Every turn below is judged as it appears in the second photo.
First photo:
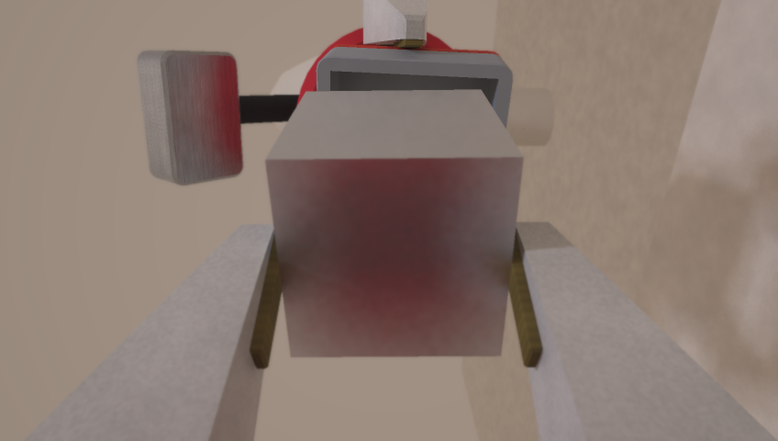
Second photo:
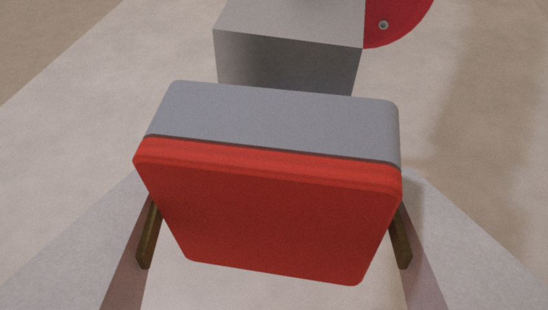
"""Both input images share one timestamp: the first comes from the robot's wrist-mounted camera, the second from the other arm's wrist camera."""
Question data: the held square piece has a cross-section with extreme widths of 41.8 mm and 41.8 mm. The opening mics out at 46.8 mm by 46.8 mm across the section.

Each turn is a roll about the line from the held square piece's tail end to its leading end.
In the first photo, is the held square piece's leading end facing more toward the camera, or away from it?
away
